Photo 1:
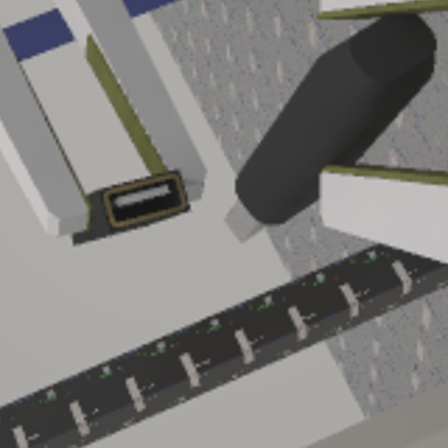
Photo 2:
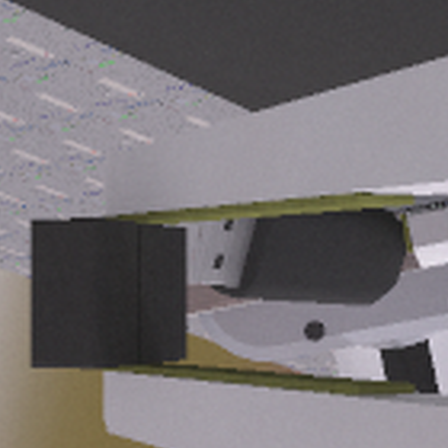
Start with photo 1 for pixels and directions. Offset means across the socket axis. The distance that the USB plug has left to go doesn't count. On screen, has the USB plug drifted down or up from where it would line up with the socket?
Down
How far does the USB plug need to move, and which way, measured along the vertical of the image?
7.9 mm toward the top
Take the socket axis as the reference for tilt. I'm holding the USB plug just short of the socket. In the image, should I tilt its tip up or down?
Up
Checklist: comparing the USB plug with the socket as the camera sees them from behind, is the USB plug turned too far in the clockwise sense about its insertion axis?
No
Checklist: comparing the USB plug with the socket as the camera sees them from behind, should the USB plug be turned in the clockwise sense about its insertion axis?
Yes
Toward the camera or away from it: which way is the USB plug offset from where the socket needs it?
Away
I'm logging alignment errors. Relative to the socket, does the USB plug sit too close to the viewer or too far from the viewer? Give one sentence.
It sits too far from the viewer.
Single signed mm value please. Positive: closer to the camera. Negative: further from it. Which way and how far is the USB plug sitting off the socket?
-7.2
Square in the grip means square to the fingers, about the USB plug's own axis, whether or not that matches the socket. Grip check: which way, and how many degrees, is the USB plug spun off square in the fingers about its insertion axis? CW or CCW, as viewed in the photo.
CCW 31°
